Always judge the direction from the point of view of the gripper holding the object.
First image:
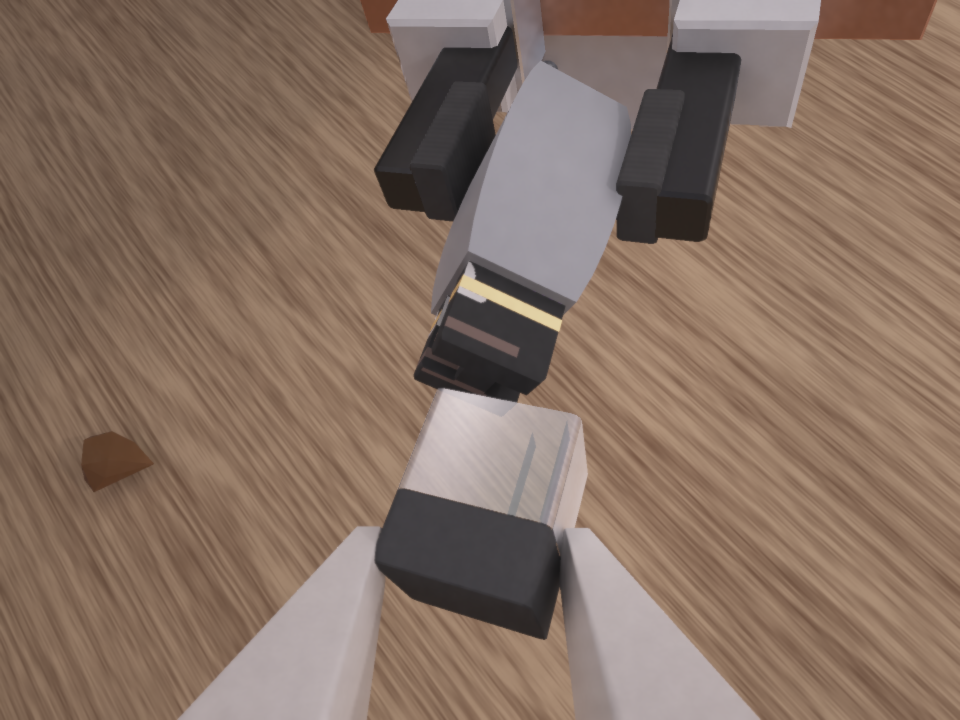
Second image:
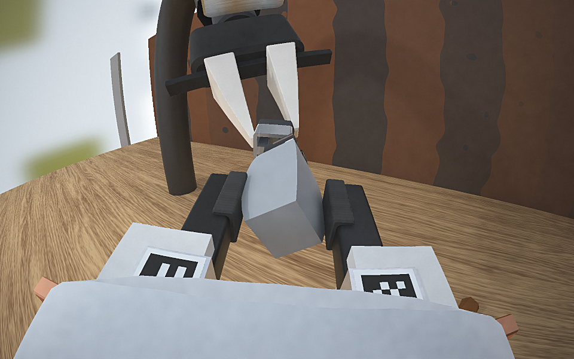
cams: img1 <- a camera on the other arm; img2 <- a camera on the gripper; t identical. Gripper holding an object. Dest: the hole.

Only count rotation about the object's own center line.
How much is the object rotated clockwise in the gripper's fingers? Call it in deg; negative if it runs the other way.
-31
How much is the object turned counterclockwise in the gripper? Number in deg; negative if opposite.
31
